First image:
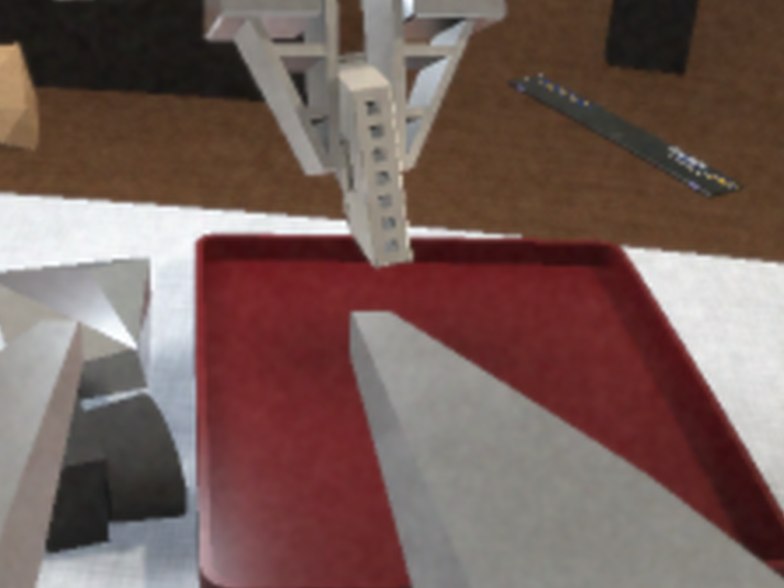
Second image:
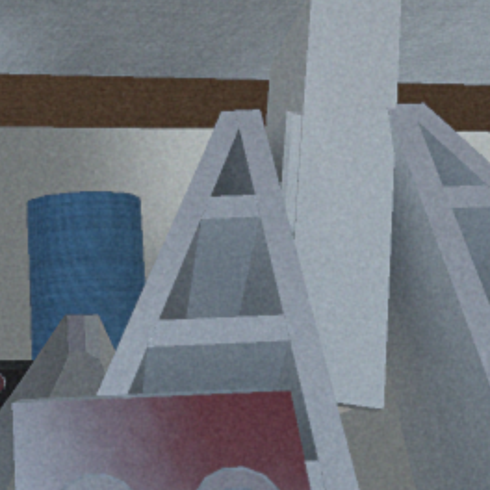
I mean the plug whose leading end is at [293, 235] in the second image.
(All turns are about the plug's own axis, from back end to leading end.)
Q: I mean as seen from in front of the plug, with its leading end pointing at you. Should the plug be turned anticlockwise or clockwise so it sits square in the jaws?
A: clockwise
